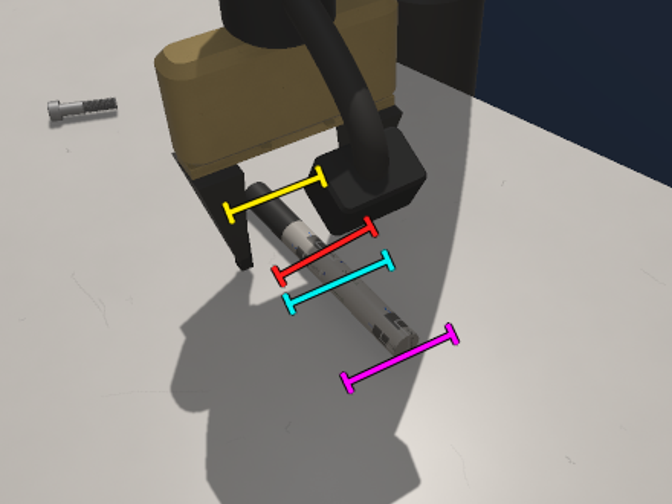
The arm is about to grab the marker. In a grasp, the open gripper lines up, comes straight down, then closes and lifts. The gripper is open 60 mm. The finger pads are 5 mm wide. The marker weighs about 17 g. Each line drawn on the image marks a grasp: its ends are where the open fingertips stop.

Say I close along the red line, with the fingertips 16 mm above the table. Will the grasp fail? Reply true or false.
true
